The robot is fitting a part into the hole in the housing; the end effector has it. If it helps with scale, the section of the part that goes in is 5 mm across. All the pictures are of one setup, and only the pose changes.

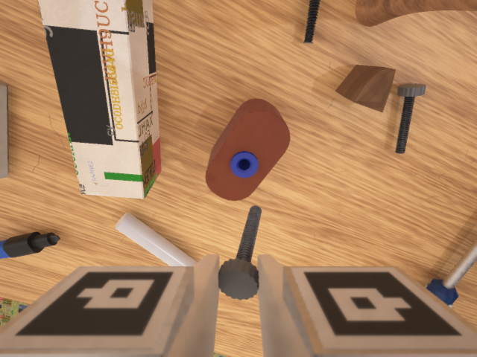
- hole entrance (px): [244, 165]
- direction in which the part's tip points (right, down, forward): [0.20, -0.46, 0.86]

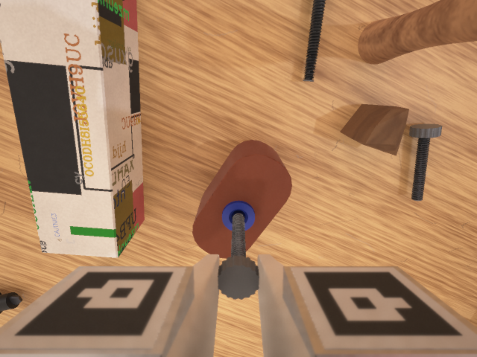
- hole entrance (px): [238, 217]
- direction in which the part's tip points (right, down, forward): [0.00, -0.34, 0.94]

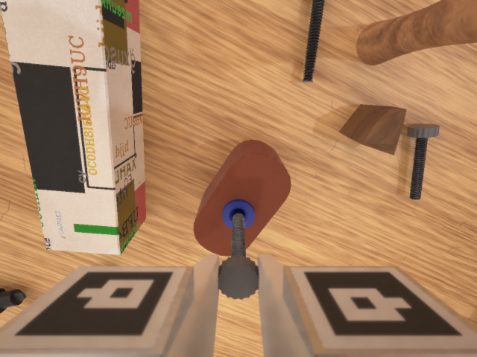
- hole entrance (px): [238, 215]
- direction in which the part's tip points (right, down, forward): [0.00, -0.34, 0.94]
